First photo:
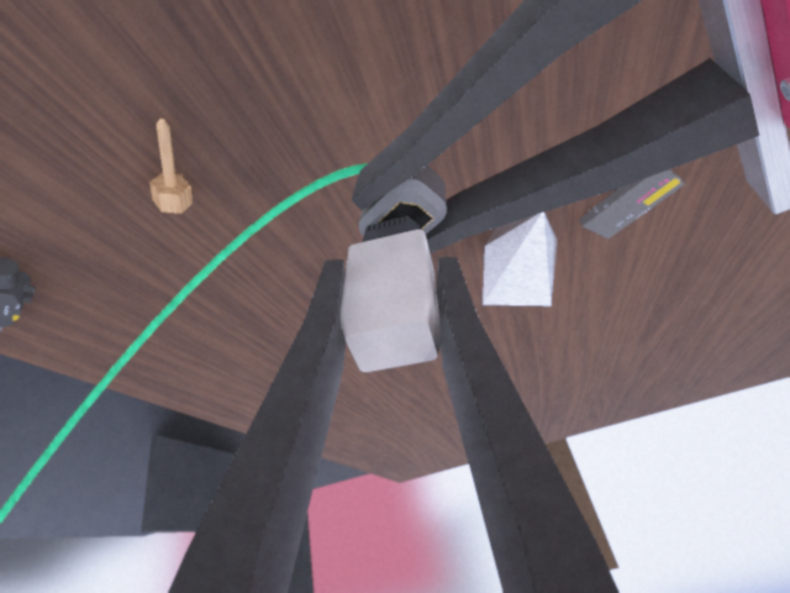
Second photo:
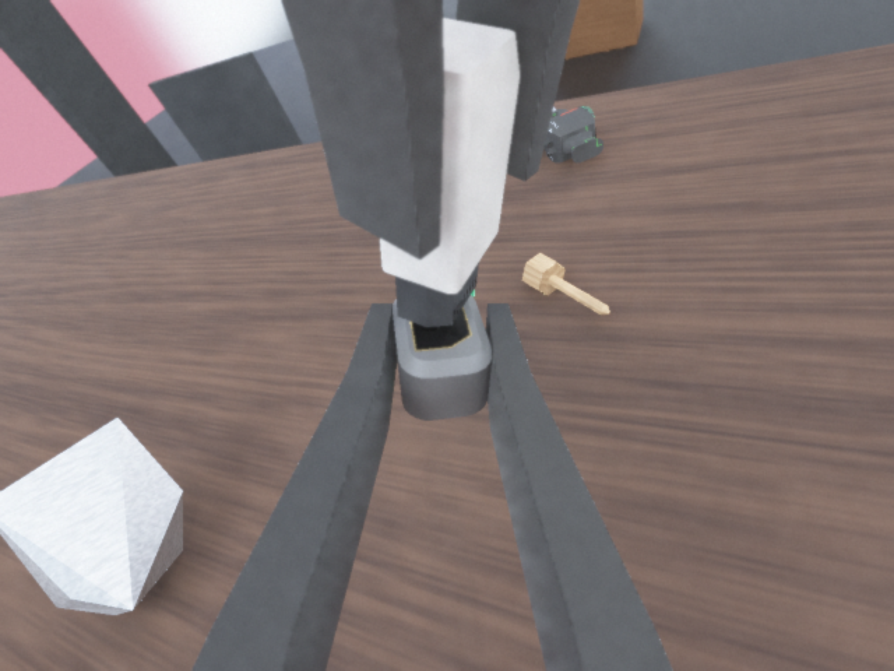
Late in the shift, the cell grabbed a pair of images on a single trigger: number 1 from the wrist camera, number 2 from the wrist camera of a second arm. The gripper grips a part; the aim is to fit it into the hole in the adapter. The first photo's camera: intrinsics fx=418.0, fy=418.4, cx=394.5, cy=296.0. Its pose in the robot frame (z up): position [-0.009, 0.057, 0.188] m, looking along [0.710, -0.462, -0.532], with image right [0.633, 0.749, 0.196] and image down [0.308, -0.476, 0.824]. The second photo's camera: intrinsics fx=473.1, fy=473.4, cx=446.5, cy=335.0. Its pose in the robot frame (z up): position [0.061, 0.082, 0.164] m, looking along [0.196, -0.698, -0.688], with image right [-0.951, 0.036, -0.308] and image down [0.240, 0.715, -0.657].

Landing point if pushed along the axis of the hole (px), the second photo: (441, 309)
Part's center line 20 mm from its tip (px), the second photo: (443, 220)
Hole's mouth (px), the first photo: (399, 226)

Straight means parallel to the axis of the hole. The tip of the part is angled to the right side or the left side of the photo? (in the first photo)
It is angled to the left side.

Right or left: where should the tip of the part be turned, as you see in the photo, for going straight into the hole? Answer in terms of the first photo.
right
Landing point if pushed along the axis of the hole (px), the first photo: (392, 228)

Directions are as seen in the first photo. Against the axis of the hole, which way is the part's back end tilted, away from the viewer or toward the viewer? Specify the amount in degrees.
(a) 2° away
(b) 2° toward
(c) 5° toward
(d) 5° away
c

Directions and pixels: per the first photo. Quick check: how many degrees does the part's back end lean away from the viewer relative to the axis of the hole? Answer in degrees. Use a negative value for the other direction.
-5
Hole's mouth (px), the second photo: (437, 316)

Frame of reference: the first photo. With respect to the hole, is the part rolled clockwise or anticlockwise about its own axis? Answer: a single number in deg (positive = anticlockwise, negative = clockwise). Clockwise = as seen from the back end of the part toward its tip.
-34

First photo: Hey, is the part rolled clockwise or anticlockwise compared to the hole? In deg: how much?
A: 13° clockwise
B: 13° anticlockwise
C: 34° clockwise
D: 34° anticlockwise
C

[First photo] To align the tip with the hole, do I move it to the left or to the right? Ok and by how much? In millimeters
2.2 mm right
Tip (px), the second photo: (441, 297)
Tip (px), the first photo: (391, 235)
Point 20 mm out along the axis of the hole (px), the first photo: (395, 266)
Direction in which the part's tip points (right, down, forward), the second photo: [-0.04, 0.66, 0.75]

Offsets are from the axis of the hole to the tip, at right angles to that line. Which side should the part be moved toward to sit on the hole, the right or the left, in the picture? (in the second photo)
left
